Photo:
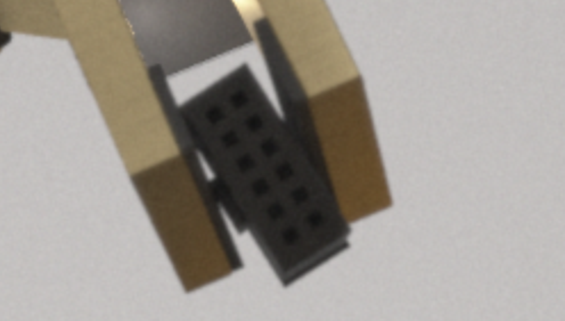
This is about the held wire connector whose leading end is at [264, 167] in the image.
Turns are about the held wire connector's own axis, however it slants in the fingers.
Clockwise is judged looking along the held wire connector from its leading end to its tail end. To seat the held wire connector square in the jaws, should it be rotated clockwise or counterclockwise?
clockwise
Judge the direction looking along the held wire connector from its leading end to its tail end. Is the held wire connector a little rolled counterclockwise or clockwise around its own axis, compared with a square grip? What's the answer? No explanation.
counterclockwise
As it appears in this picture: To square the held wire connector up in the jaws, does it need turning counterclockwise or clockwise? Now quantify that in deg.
9 degrees clockwise
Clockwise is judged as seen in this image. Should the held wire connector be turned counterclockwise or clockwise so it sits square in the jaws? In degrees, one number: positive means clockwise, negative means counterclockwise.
9
